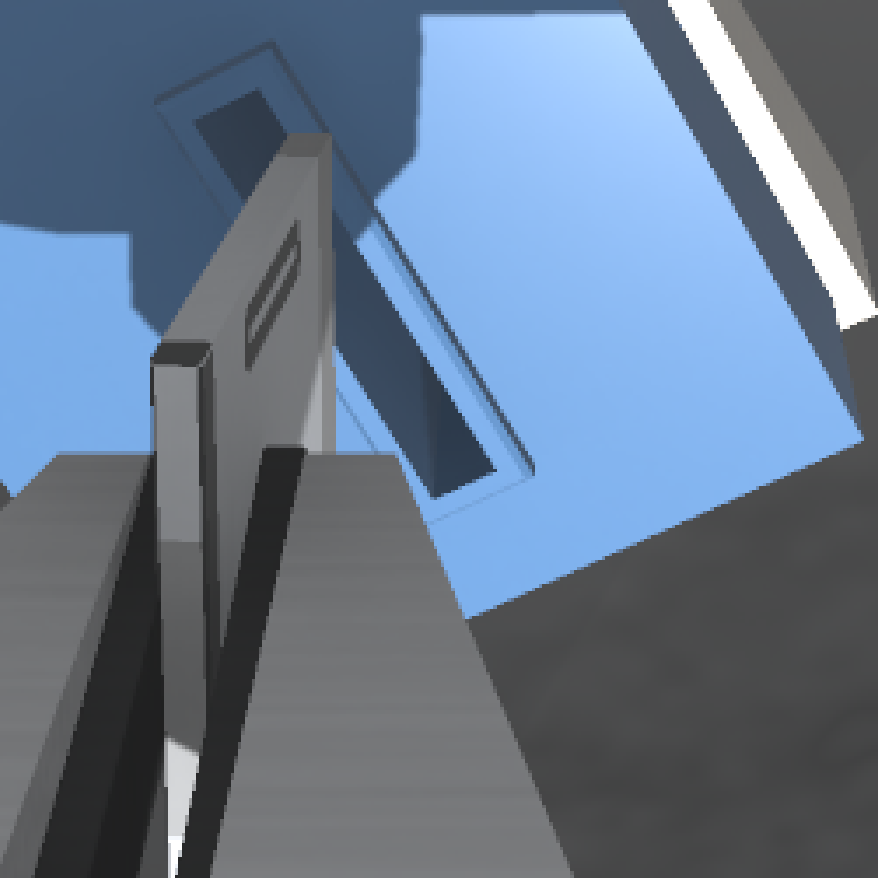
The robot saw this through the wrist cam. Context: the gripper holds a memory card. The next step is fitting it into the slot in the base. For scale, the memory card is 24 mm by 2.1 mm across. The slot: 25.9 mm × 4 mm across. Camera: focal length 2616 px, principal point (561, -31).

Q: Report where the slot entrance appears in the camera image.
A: (348, 301)

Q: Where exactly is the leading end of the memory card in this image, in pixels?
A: (315, 354)

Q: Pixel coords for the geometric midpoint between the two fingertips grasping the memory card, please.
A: (234, 510)

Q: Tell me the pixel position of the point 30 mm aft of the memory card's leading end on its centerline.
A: (194, 621)

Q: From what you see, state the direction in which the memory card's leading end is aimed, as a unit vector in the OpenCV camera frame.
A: [0.07, -0.22, 0.97]

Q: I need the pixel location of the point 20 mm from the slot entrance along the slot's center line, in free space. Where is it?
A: (319, 509)

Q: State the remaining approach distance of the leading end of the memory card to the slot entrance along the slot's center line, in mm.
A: 4.2 mm

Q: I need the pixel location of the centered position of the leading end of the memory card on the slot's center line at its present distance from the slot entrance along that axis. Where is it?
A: (343, 339)

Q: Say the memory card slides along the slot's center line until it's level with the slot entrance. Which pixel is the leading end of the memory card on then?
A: (321, 315)

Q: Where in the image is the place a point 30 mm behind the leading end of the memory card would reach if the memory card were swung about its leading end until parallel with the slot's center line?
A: (256, 718)

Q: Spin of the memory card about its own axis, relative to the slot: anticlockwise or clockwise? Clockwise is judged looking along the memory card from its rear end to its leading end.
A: Clockwise

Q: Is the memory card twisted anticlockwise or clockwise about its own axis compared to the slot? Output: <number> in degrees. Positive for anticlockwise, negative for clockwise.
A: -28

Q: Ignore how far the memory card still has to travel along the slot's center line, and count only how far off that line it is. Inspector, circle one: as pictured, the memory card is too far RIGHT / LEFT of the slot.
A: Left

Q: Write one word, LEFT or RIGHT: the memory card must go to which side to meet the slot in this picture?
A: RIGHT

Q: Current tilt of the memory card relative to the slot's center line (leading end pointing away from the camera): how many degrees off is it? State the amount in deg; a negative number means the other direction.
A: 8

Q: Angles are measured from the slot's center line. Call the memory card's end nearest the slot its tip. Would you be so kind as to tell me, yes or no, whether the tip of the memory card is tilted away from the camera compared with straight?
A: Yes

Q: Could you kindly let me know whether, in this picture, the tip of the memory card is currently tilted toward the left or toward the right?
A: The tip is tilted toward the right.
